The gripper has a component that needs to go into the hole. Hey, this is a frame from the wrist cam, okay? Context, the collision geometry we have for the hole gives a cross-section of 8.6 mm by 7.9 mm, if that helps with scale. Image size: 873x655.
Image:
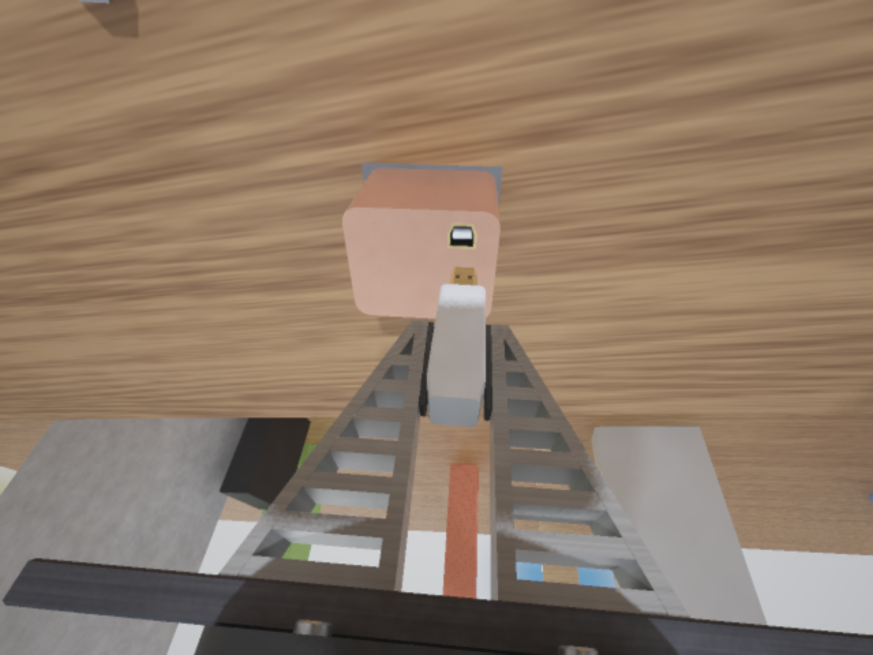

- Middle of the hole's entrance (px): [462, 236]
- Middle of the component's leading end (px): [464, 277]
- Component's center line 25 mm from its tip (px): [459, 330]
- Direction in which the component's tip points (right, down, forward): [0.10, -0.64, 0.77]
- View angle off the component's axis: 32 deg
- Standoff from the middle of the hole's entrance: 26.5 mm
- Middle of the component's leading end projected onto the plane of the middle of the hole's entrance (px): [466, 237]
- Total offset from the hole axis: 1.5 mm
